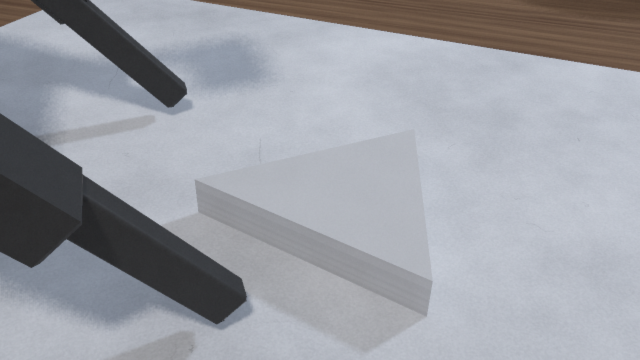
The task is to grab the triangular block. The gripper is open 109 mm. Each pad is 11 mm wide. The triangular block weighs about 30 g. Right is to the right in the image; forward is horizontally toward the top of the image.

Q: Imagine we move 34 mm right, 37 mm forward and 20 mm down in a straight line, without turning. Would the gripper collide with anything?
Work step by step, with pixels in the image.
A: Path of the gripper's tip: [200, 176] to [305, 167]
Height above the table: 7 mm to -13 mm
After 13 mm, a finger hits the table at [256, 294].
Answer: Yes
